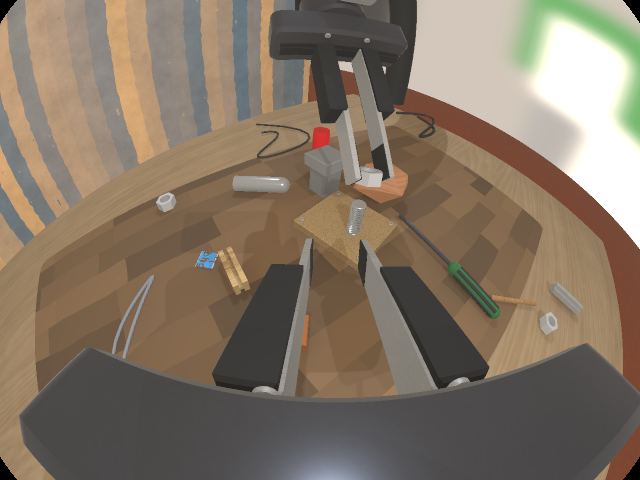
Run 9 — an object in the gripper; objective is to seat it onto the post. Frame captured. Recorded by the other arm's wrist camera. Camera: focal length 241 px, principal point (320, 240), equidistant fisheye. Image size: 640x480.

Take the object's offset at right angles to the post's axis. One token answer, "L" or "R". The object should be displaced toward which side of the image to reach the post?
L

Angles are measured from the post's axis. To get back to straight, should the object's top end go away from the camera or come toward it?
Toward

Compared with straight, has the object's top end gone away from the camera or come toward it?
Away
